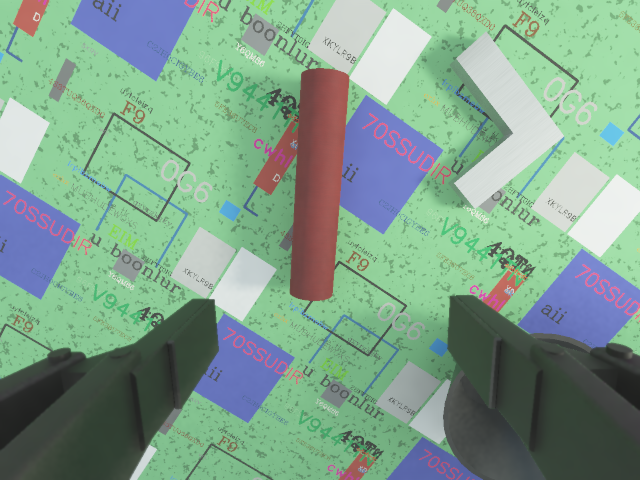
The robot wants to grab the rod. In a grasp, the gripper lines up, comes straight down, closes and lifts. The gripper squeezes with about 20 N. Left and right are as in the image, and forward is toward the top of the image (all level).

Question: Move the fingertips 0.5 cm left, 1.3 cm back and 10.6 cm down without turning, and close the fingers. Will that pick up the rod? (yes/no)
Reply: no
